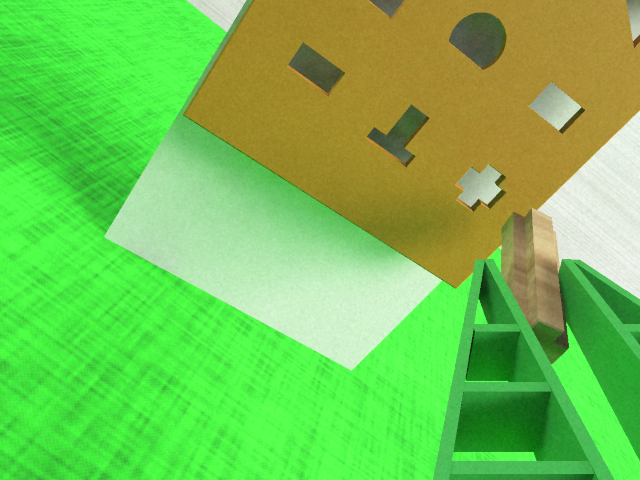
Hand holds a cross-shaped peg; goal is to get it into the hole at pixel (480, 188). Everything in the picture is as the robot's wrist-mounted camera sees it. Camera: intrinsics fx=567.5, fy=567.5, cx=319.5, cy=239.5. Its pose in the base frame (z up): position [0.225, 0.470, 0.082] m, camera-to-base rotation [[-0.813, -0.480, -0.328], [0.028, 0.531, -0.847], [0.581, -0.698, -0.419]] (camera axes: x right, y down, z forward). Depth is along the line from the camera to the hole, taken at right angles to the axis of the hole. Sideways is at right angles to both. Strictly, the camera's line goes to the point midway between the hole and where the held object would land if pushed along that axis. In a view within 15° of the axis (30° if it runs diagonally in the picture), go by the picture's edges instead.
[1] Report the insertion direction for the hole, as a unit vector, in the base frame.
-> [-0.03, -1.00, 0.00]

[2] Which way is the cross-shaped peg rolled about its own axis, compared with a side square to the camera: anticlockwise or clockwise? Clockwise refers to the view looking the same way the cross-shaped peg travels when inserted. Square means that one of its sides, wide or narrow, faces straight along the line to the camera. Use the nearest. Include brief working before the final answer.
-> Across its leading end, its midline runs from [507, 219] to [549, 238]
Square to the camera, that would run from [504, 230] to [553, 227]
So it's rolled about 34° clockwise
Final answer: Clockwise

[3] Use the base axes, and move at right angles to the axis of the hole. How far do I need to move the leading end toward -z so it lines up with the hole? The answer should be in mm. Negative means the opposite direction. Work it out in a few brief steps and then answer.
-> Move to the right ≈ -3.8 mm, along [-0.34, 0.01, 0.94]
Move away from the viewer ≈ -9.2 mm, along [-0.94, 0.03, -0.34]
z: -3.8 × 0.94 + -9.2 × -0.34 = -0.4 mm
Final answer: 0.4

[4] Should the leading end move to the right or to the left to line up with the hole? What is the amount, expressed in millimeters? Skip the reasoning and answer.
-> Left, 3.8 mm

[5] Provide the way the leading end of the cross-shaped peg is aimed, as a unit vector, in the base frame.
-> [-0.21, -0.96, 0.21]

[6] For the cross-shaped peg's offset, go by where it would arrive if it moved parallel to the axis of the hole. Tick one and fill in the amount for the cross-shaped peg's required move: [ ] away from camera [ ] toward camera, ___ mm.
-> Toward camera, 9.2 mm

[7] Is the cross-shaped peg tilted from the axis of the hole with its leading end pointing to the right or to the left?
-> Right

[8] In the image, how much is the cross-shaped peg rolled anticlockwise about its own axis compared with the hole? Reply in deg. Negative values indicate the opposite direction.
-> 14

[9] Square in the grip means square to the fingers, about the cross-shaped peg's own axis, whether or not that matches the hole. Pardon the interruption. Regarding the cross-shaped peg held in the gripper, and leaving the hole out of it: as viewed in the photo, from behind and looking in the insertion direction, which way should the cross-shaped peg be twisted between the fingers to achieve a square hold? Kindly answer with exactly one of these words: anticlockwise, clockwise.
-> anticlockwise

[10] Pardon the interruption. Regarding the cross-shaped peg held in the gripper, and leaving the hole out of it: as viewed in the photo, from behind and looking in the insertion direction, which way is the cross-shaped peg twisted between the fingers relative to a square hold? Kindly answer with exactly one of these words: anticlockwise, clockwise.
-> clockwise
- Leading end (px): [528, 228]
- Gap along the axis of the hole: 6.9 mm
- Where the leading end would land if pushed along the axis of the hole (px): [517, 212]
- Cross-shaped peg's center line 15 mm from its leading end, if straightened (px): [555, 272]
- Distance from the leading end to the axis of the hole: 10.0 mm
